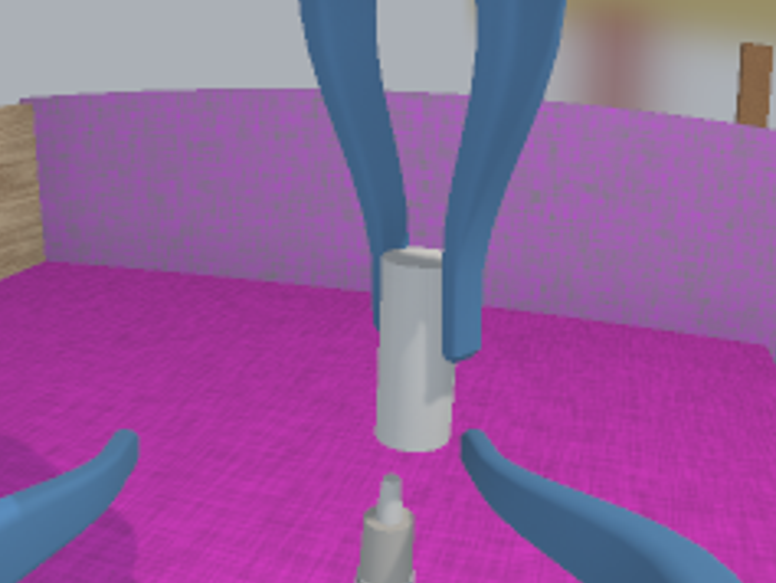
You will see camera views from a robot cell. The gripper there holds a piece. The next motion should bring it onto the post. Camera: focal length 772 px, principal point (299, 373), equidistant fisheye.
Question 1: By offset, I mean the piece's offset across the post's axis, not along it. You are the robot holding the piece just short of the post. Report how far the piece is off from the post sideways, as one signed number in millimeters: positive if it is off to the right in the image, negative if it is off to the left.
+4.1 mm
